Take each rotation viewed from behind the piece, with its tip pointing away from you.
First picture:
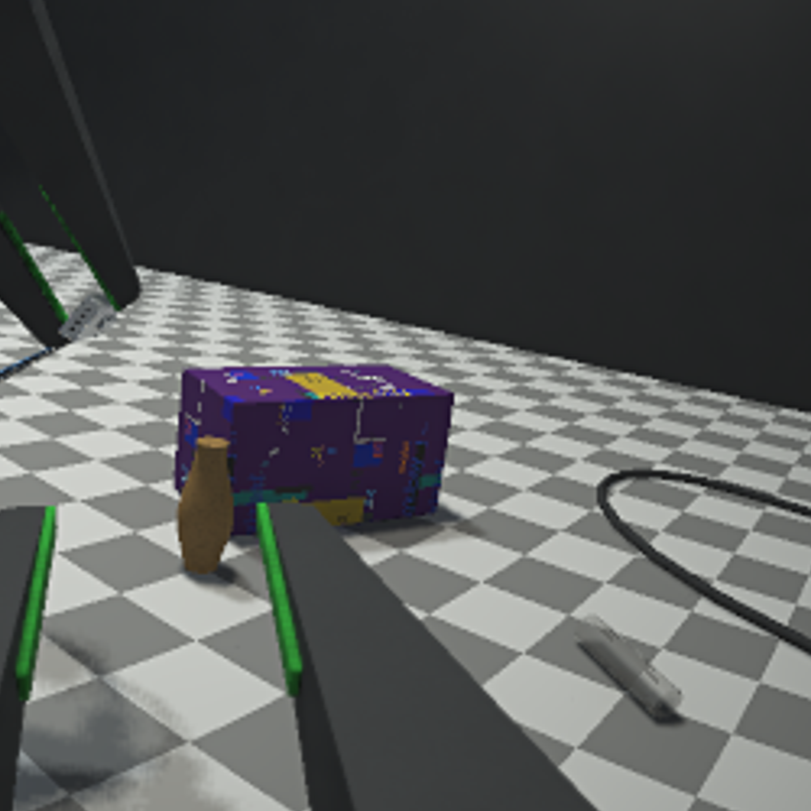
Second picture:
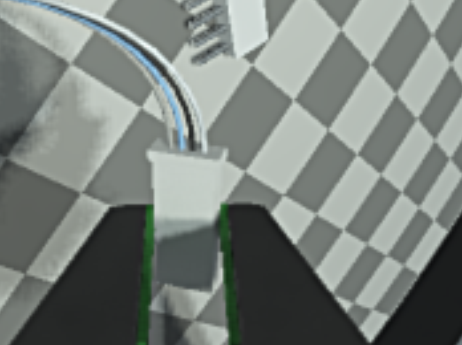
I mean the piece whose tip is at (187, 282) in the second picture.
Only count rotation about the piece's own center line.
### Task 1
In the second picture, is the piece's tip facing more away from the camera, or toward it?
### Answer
Away

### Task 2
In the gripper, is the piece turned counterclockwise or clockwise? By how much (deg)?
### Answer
18° clockwise

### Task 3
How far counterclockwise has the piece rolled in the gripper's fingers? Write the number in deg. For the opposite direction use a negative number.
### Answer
-18
